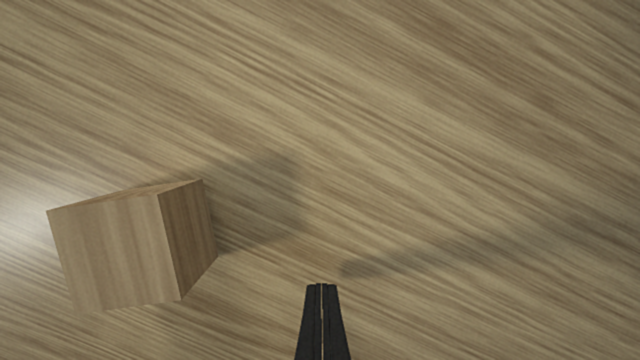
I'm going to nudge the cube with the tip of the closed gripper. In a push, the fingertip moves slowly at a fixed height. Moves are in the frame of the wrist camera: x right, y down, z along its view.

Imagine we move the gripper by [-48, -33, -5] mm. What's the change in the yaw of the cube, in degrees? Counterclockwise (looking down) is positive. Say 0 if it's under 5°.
25

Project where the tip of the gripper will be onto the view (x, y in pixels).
[174, 196]

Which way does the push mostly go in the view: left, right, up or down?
left

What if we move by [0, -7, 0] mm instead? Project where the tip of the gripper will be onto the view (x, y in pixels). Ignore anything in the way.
[321, 270]
